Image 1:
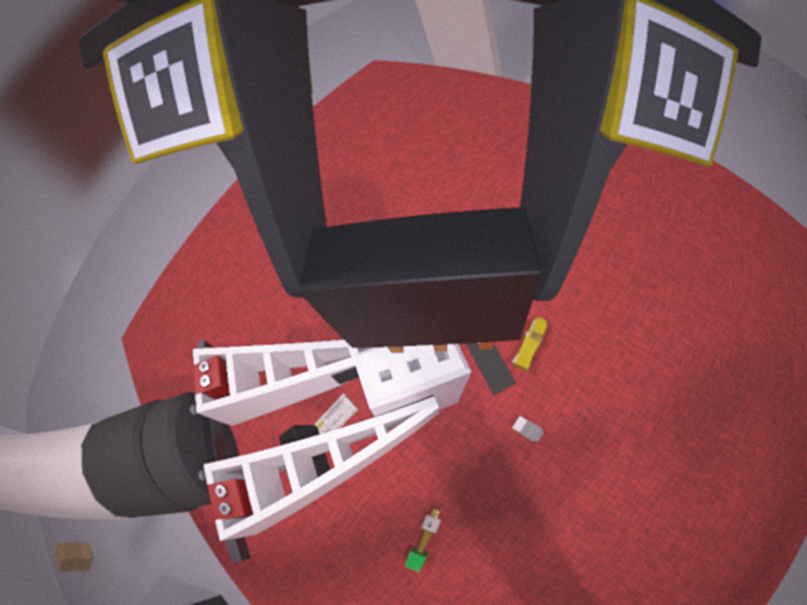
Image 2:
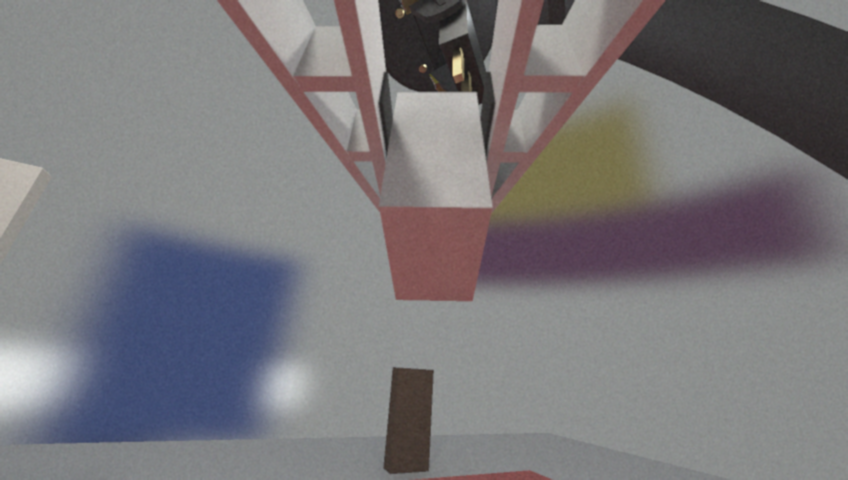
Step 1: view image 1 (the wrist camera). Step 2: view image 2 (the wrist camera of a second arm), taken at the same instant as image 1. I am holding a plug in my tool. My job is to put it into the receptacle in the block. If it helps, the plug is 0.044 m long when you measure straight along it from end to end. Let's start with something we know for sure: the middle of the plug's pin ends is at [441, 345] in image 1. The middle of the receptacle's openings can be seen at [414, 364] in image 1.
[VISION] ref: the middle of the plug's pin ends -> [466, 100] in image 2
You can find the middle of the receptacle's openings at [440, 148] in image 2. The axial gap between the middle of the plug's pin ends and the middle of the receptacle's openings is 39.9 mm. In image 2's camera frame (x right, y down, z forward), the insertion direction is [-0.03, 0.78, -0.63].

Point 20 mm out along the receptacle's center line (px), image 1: [413, 343]
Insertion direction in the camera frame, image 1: [0.04, 0.53, 0.85]
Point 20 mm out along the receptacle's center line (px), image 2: [440, 117]
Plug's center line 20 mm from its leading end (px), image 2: [465, 72]
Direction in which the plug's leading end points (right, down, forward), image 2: [-0.04, 0.87, -0.49]
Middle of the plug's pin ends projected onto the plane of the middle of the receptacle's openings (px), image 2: [472, 156]
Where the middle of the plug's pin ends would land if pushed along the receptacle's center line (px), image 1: [434, 388]
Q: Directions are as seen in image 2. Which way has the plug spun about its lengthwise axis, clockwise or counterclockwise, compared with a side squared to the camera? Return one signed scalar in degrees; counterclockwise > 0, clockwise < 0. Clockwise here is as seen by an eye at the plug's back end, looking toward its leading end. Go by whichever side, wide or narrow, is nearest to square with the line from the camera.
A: -15
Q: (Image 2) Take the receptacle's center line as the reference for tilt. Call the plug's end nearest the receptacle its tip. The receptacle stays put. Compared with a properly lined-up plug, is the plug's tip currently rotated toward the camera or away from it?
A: The tip is rotated 10° away from the camera.
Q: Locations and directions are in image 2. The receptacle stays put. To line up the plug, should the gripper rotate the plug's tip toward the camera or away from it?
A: Rotate the tip 10° toward the camera.
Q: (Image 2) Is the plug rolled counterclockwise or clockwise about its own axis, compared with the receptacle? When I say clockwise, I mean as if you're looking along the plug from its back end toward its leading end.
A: Clockwise
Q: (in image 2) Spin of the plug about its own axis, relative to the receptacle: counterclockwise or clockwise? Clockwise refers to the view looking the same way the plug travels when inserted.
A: Clockwise
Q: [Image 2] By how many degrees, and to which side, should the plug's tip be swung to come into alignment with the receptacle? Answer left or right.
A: 2 degrees, right
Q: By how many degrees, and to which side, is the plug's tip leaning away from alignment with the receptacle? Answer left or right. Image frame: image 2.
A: 2 degrees, left
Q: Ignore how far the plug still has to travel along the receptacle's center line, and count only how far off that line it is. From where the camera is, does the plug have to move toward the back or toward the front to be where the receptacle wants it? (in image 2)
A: front
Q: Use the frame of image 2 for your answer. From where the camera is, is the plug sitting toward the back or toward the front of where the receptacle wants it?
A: back
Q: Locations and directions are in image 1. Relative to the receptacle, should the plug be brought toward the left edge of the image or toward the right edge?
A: It should be brought toward the left edge.
